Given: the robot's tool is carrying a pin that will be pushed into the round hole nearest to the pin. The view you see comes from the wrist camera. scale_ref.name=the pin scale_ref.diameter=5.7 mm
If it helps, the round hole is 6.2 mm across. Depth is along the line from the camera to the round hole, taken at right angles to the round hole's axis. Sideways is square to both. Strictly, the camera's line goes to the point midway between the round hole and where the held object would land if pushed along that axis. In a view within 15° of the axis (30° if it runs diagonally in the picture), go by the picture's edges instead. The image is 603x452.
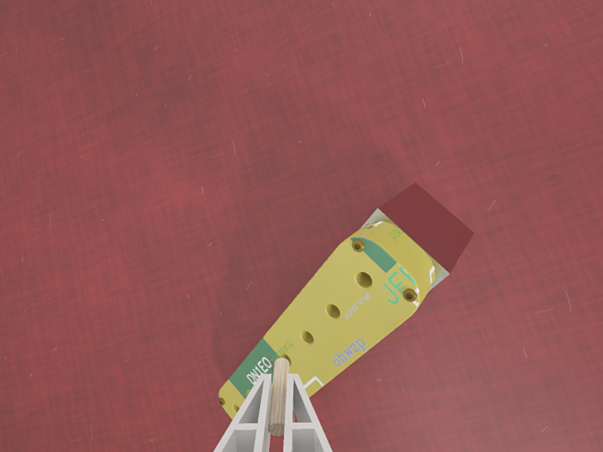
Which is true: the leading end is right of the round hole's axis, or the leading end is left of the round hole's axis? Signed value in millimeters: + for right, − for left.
0
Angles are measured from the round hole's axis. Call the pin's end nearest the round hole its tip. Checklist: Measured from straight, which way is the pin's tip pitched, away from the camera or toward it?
The tip is pitched 25° away from the camera.
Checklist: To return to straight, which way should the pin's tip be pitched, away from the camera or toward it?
The tip should be pitched 25° toward the camera.
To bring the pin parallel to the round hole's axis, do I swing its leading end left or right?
right
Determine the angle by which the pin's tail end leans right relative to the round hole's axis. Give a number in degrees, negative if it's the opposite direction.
+25
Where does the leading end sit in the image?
x=281, y=363
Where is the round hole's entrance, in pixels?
x=306, y=338
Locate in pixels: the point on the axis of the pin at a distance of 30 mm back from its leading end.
x=277, y=426
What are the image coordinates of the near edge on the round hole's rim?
x=310, y=334
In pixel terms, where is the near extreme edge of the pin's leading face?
x=285, y=358
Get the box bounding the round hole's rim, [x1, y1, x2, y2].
[300, 331, 312, 344]
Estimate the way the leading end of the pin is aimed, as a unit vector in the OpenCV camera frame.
[0.00, -0.31, 0.95]
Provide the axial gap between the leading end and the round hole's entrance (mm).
18 mm
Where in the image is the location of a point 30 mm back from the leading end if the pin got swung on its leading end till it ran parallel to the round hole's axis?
x=227, y=418
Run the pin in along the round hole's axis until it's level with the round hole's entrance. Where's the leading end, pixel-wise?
x=306, y=338
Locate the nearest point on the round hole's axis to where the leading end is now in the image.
x=281, y=363
